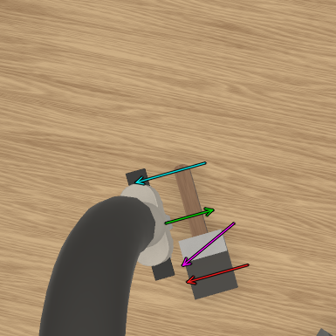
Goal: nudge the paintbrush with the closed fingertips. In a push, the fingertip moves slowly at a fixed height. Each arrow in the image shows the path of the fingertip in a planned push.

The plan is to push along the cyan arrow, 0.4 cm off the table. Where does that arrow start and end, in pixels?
From [205, 163] to [136, 182]

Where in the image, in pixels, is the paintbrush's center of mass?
[202, 241]

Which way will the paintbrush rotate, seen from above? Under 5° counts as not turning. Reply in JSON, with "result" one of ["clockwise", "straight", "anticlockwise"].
{"result": "anticlockwise"}
